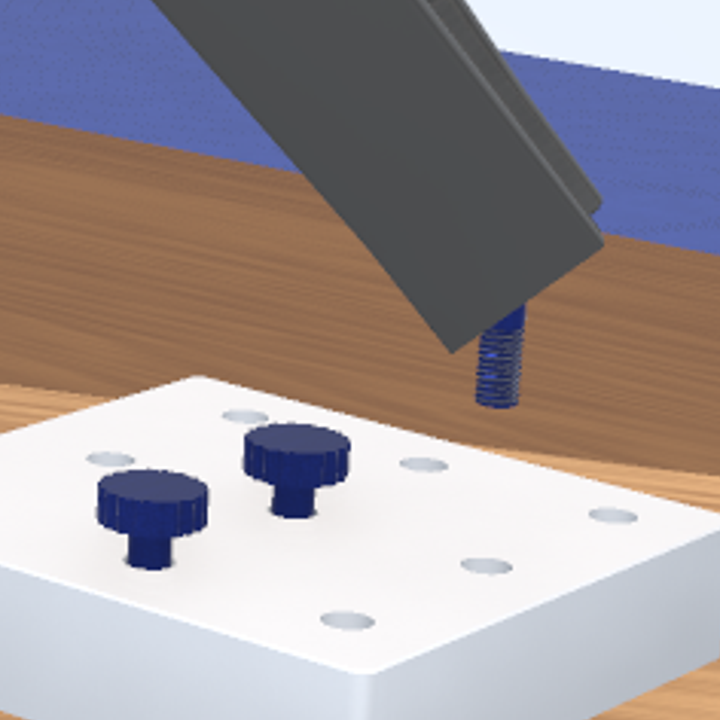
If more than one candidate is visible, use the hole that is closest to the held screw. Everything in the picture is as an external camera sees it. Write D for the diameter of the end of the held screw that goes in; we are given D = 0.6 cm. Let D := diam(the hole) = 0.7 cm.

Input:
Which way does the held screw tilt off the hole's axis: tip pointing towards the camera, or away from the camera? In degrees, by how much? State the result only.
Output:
0°
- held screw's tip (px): (496, 402)
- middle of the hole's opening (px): (486, 565)
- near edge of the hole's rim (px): (485, 574)
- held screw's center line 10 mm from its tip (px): (502, 328)
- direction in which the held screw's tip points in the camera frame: [-0.06, 0.96, 0.28]
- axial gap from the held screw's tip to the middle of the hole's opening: 0.022 m
